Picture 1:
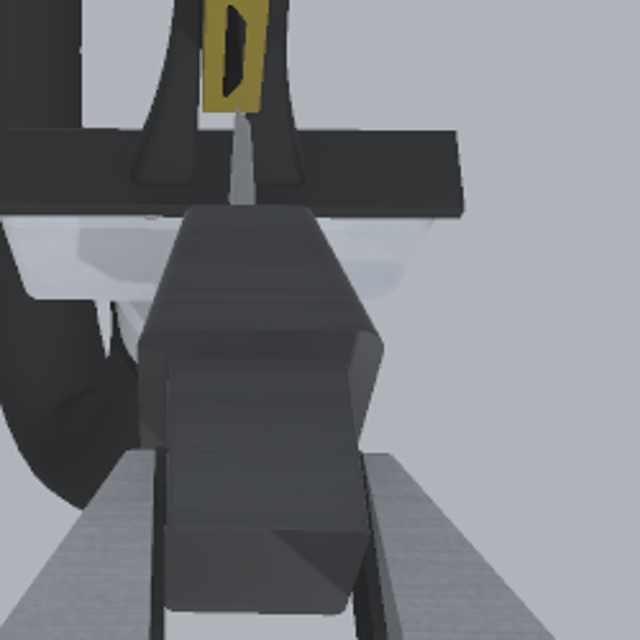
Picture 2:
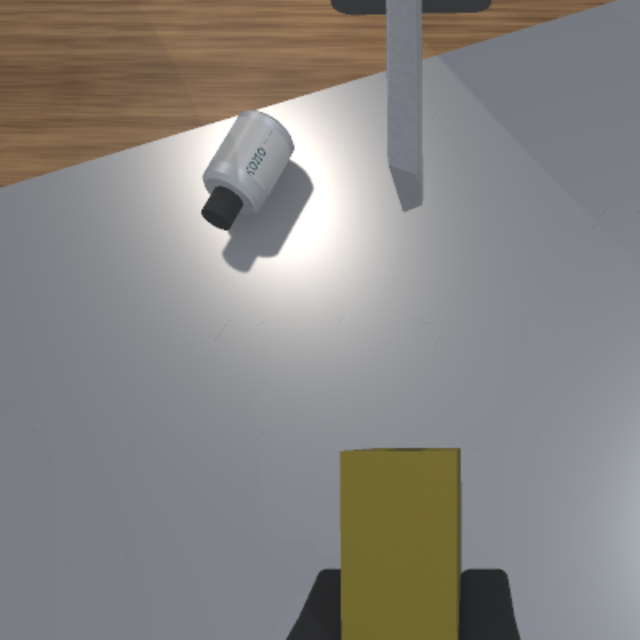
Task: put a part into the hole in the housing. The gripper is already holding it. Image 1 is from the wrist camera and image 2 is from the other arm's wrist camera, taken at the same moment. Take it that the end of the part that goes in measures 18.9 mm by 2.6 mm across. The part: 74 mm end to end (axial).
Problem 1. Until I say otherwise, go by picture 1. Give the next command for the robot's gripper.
It's lined up and straight, so slide it straight in.
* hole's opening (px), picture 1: (234, 53)
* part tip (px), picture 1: (240, 151)
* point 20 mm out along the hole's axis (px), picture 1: (238, 123)
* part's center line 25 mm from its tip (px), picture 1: (245, 263)
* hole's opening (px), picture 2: (408, 449)
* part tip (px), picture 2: (407, 190)
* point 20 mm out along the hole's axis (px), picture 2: (407, 263)
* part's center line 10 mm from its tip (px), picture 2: (407, 96)
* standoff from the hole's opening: 28 mm
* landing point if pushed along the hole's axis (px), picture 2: (409, 449)
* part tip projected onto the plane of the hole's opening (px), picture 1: (234, 50)
